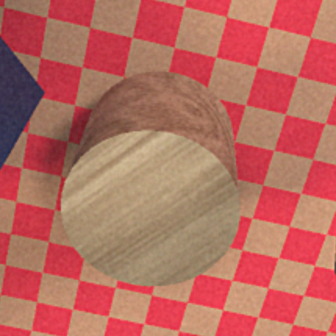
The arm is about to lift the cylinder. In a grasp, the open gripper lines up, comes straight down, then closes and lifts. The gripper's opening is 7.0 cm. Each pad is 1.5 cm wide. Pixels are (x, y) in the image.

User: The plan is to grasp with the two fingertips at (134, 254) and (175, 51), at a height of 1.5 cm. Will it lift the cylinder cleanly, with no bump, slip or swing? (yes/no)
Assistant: yes
